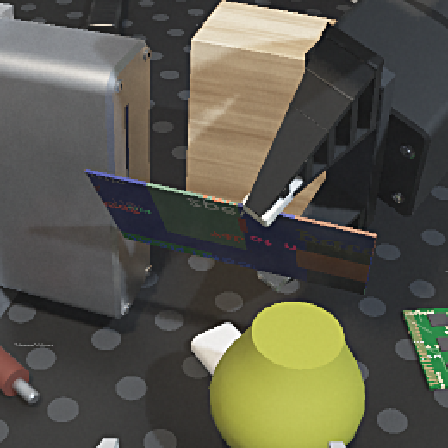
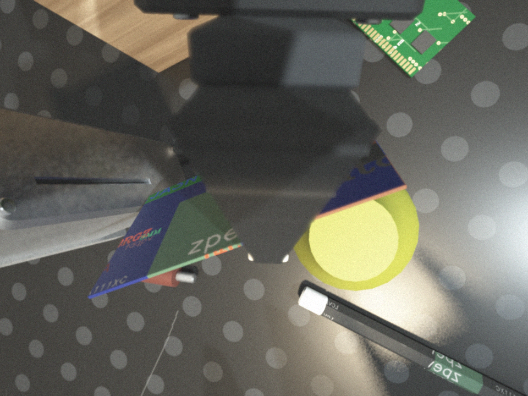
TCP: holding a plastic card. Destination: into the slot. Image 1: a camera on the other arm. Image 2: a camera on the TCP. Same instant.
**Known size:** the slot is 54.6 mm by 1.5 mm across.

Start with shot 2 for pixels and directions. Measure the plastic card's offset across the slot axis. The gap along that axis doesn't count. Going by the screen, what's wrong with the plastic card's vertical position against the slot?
It's low
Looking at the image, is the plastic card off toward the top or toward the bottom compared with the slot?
It's off toward the bottom of the image.
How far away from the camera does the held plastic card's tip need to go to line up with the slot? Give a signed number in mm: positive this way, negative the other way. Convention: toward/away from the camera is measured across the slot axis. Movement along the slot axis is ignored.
5
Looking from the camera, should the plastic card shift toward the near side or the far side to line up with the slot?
Far side
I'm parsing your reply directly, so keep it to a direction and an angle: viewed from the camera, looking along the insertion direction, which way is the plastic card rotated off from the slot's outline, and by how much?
counterclockwise 30°
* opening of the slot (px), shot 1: (127, 175)
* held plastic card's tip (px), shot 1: (106, 206)
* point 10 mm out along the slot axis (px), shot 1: (154, 181)
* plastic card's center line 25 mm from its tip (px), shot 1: (179, 223)
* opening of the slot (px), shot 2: (105, 181)
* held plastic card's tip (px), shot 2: (125, 237)
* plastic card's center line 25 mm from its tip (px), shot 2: (188, 212)
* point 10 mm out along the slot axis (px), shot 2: (129, 170)
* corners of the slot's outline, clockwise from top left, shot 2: (39, 178), (148, 179), (149, 182), (40, 183)
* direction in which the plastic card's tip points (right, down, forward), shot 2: [-0.91, 0.34, 0.23]
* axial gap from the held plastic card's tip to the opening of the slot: 1 mm
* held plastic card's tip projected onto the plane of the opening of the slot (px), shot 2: (122, 238)
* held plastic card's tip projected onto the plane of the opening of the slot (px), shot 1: (103, 205)
